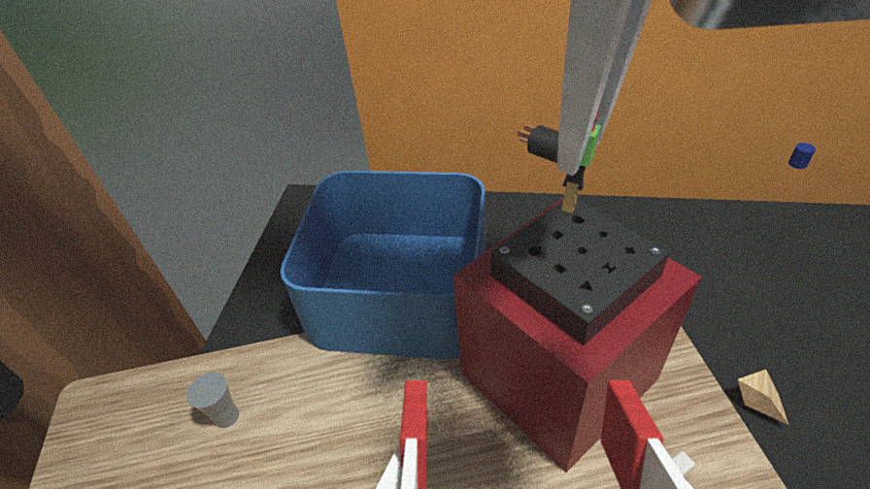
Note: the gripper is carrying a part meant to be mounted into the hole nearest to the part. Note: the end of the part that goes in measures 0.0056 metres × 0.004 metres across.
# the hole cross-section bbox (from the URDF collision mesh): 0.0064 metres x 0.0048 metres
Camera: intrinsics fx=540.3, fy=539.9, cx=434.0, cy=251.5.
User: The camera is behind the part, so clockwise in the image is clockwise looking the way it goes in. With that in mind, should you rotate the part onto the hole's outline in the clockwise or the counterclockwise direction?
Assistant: Rotate it in the clockwise direction.
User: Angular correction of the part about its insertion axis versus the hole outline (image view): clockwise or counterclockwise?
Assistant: clockwise
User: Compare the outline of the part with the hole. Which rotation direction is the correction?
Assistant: Clockwise
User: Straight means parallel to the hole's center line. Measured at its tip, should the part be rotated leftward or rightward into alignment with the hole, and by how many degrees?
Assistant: Rightward, 3.2°
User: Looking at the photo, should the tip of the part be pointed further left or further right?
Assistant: It should be pointed further right.
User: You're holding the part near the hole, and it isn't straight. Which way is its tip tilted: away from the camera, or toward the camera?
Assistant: toward
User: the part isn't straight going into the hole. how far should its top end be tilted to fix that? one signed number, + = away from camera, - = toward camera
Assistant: -6.5°
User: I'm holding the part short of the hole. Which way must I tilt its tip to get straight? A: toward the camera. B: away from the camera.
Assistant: B
